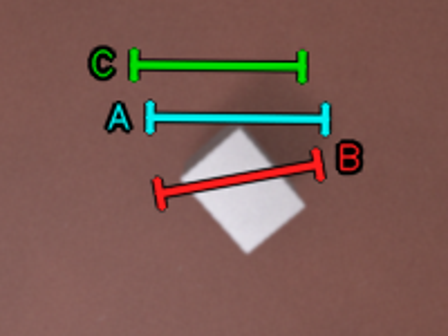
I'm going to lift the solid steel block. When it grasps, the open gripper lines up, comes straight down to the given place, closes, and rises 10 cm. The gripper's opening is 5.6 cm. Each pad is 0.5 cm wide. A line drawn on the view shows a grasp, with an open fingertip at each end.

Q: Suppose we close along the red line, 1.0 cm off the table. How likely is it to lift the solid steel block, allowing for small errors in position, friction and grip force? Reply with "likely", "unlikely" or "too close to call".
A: likely
